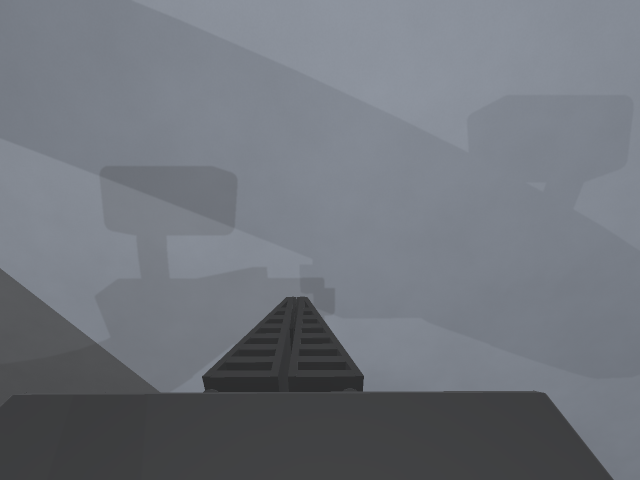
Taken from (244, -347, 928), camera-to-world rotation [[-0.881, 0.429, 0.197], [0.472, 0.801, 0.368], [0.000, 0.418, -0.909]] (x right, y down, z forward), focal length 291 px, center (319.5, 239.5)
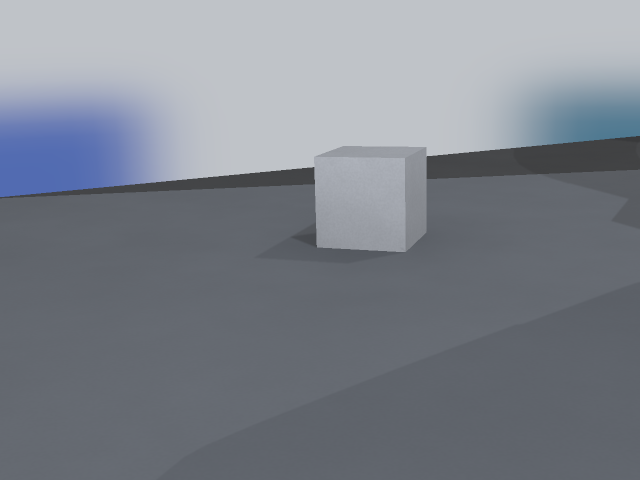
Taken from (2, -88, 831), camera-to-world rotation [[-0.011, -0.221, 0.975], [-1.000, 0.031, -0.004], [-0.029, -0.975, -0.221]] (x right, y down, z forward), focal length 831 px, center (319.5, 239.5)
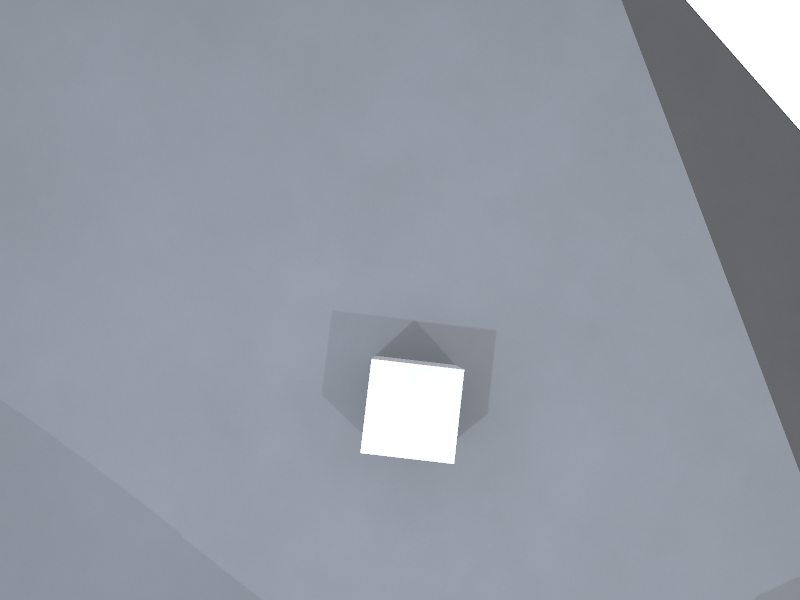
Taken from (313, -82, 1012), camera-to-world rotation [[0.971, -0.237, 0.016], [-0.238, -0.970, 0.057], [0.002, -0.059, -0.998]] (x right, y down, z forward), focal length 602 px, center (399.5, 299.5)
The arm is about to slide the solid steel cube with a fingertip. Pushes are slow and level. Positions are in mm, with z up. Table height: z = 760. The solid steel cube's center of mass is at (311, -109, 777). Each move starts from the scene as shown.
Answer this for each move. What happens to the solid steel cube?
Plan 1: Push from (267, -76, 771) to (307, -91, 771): It slides, and turns clockwise by about 20° (seen from above).
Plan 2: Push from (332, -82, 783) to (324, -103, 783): It slides, and turns clockwise by about 15° (seen from above).
